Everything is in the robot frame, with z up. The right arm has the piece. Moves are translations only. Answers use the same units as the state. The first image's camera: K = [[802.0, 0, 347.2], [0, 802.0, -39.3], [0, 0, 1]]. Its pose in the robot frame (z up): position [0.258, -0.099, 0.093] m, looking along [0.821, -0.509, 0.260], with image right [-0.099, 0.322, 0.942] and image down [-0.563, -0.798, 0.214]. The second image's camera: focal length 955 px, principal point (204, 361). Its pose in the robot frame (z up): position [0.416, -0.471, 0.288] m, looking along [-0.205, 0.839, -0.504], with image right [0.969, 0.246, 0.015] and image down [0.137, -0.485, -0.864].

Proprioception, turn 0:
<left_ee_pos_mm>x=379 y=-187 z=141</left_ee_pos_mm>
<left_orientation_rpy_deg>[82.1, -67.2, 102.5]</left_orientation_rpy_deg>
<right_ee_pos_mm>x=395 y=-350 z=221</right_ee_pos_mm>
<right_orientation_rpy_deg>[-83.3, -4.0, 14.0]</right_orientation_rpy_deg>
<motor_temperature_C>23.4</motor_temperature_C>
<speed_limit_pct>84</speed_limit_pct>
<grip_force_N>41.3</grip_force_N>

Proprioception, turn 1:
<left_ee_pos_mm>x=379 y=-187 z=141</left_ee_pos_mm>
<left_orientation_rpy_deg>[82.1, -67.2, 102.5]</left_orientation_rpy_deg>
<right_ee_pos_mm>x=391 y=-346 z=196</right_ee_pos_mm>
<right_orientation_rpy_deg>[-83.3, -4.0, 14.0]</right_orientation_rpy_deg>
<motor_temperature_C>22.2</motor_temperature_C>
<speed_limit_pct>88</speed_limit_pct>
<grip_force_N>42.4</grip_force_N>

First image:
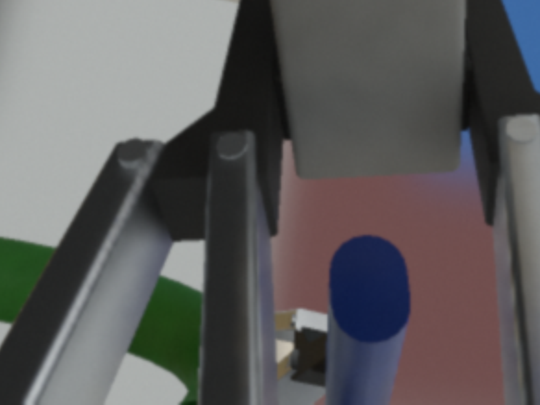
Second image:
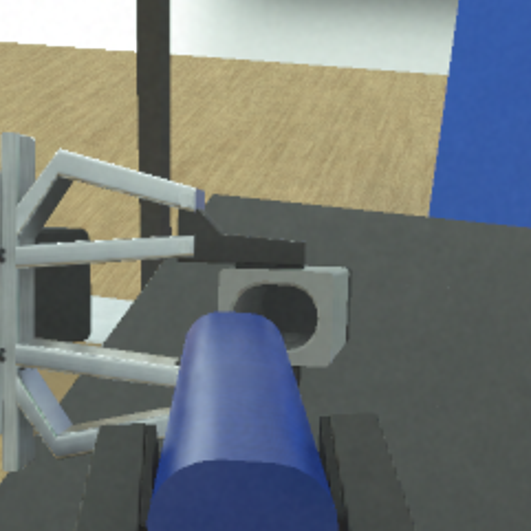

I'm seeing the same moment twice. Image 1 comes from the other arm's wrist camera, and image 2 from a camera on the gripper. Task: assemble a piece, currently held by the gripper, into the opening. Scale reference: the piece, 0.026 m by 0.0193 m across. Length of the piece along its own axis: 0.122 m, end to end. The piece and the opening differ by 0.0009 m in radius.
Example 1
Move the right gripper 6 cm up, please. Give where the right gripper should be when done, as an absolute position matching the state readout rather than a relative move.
x=391 y=-346 z=256

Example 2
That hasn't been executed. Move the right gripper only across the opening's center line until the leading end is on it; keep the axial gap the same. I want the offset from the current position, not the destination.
x=1 y=1 z=3
